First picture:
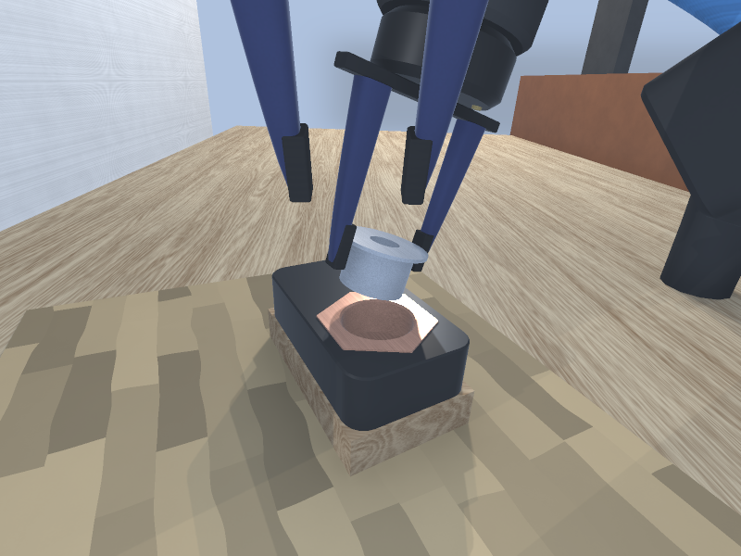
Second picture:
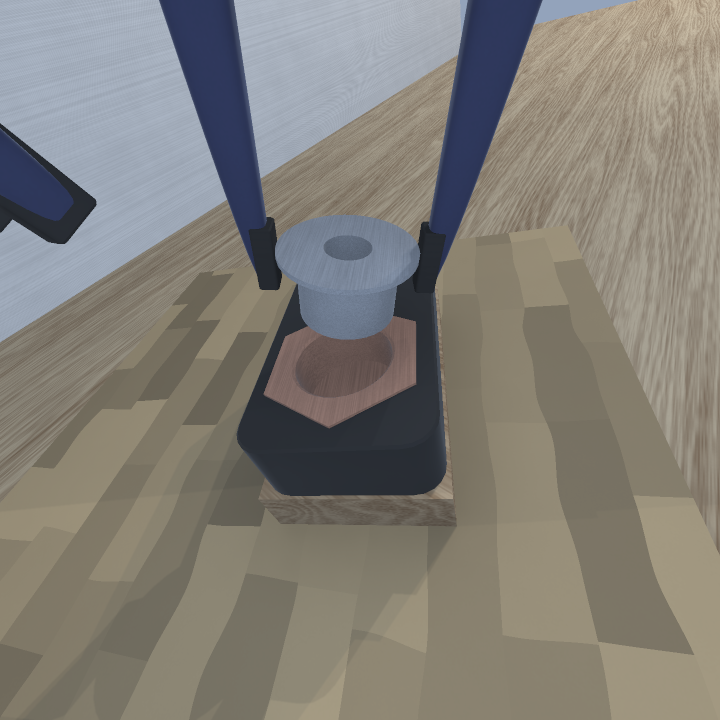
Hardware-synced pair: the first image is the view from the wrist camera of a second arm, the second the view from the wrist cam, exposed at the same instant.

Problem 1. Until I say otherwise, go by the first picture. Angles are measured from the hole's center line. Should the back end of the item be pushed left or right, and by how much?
Left, 14°
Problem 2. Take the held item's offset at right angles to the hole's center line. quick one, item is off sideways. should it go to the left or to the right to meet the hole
to the right
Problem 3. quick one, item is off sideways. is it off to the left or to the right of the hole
to the left
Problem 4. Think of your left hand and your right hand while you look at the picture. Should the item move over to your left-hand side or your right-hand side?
It should move over to the right-hand side.
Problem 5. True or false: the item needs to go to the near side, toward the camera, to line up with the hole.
True
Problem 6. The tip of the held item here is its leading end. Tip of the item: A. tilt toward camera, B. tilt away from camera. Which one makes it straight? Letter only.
B
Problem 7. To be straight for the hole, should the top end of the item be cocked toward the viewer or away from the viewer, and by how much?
Toward the viewer, 7°
